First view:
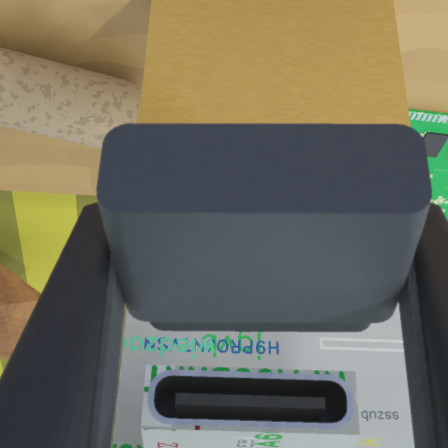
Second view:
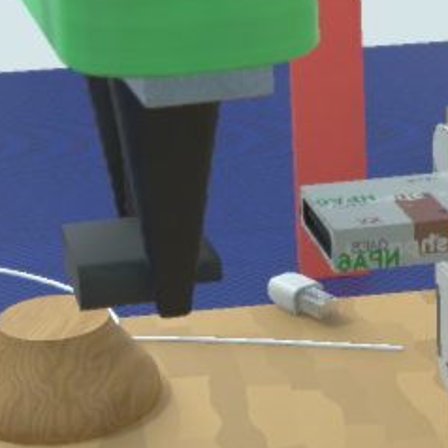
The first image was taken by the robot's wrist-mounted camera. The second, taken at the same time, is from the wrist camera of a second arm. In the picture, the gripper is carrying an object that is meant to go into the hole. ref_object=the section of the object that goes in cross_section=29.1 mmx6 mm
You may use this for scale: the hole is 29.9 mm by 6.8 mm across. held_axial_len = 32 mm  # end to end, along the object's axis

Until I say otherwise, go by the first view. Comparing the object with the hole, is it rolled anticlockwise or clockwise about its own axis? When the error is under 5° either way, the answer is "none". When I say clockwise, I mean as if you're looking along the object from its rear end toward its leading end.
none

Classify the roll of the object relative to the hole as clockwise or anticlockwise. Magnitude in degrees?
0.0°

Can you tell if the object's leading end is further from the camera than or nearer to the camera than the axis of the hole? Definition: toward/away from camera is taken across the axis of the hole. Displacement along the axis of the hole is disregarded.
further

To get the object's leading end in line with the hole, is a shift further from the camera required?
no

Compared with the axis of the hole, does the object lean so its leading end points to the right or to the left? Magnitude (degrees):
3.5° right

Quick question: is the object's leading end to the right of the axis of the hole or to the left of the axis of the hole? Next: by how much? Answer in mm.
1.0 mm left

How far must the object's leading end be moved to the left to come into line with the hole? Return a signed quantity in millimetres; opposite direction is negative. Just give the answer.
-1.0

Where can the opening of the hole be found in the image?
(251, 399)

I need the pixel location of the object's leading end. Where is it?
(259, 311)

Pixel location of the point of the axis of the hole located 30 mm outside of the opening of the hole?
(266, 316)

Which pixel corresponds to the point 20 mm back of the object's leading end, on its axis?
(261, 232)

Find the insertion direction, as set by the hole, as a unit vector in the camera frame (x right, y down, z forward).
[-0.05, 0.57, 0.82]

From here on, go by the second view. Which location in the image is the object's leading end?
(208, 249)

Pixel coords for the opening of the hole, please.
(316, 227)

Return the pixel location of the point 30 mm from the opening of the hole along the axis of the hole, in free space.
(190, 240)

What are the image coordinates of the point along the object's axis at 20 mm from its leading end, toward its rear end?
(124, 260)

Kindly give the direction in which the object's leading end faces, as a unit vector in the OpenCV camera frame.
[0.99, -0.10, 0.14]

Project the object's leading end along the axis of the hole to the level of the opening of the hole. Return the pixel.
(317, 238)

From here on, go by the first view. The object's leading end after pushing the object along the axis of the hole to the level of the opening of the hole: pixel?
(247, 382)

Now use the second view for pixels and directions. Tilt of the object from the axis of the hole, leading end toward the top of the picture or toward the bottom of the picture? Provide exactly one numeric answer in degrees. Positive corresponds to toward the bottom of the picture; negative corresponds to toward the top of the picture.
-1.3
